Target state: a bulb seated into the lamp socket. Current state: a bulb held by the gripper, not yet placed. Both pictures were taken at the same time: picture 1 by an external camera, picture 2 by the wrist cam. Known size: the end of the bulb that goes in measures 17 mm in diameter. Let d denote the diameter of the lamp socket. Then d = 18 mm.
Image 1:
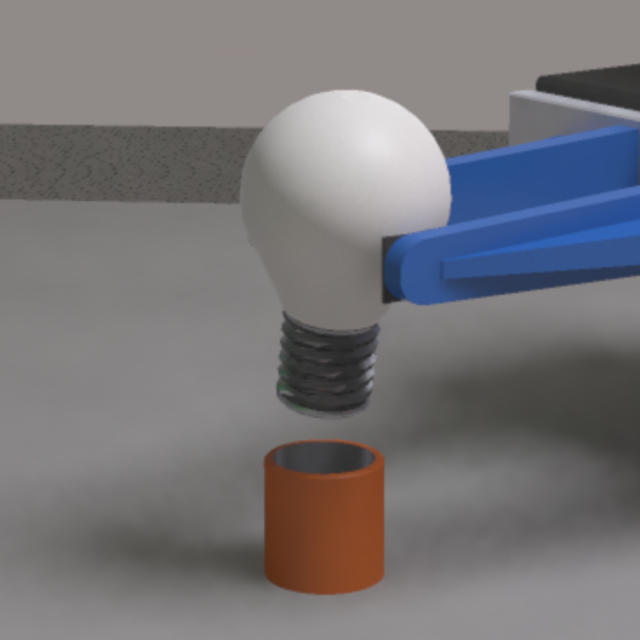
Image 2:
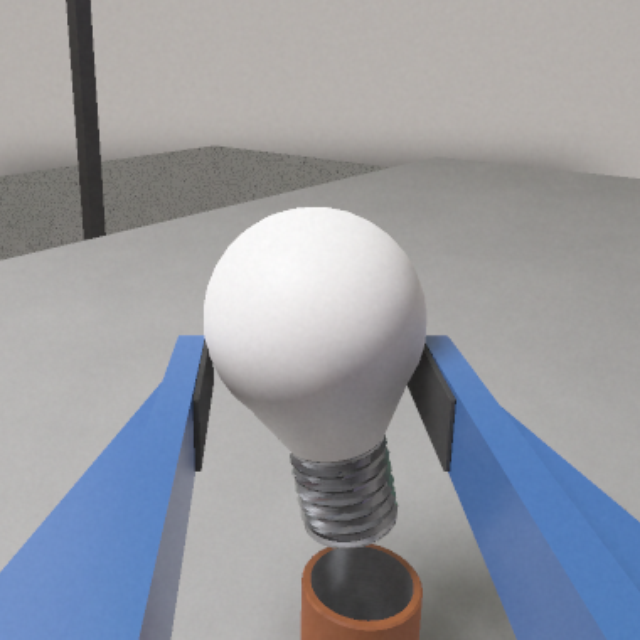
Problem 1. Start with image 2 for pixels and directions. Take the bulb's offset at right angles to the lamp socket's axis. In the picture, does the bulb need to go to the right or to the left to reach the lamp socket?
It needs to go to the right.

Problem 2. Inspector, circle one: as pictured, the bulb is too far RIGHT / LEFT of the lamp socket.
Left

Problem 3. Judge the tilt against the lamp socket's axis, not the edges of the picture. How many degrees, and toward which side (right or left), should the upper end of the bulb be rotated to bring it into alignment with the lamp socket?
11° to the right

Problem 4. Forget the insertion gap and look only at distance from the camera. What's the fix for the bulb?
Move it toward the camera.

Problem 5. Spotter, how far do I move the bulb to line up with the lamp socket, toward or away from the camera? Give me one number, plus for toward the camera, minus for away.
+1.4 mm
